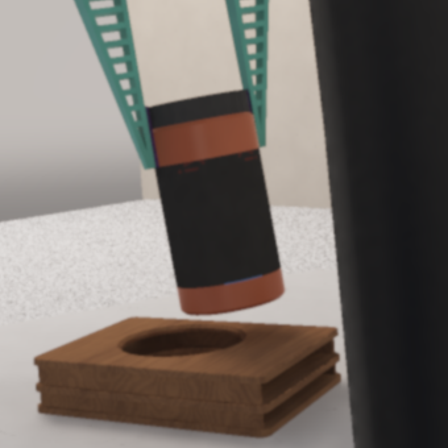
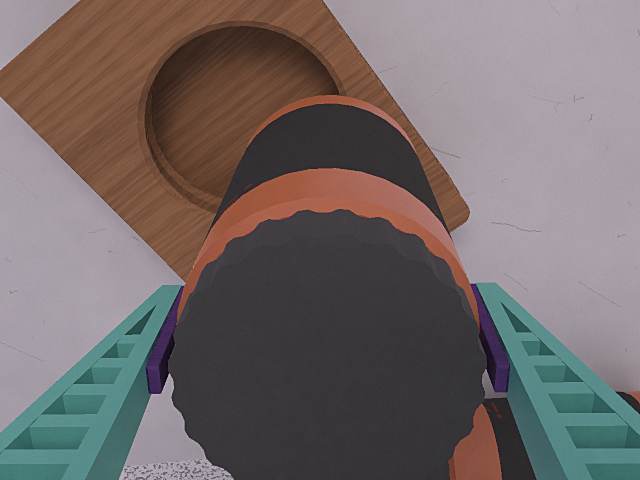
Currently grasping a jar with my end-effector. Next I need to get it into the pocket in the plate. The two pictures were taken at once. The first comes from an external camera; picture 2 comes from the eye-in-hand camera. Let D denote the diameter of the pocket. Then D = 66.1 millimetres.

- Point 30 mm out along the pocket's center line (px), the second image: (242, 162)
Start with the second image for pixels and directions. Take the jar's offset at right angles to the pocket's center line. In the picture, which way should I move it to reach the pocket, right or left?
left
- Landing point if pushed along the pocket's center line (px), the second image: (325, 164)
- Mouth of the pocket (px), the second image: (245, 130)
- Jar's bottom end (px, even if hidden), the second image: (329, 185)
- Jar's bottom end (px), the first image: (233, 303)
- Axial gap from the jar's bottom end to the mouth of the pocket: 17.9 mm
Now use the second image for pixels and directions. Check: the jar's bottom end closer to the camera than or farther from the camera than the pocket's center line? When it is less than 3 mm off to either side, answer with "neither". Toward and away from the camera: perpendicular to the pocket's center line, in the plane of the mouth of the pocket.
Farther
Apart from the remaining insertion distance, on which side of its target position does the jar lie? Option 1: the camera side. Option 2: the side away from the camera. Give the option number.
2
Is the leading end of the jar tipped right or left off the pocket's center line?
Right
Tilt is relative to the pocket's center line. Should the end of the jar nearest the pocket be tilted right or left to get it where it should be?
left
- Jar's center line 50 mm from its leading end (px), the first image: (216, 212)
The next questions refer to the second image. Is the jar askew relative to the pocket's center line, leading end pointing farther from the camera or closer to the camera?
Farther
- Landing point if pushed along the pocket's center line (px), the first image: (236, 335)
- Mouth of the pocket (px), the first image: (182, 339)
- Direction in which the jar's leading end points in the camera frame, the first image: [0.18, 0.98, 0.02]
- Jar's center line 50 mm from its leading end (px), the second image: (328, 244)
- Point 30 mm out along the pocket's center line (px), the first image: (178, 284)
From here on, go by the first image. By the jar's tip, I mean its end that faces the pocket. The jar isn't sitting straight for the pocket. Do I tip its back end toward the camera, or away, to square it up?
Toward
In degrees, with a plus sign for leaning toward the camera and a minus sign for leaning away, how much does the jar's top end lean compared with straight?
-3°
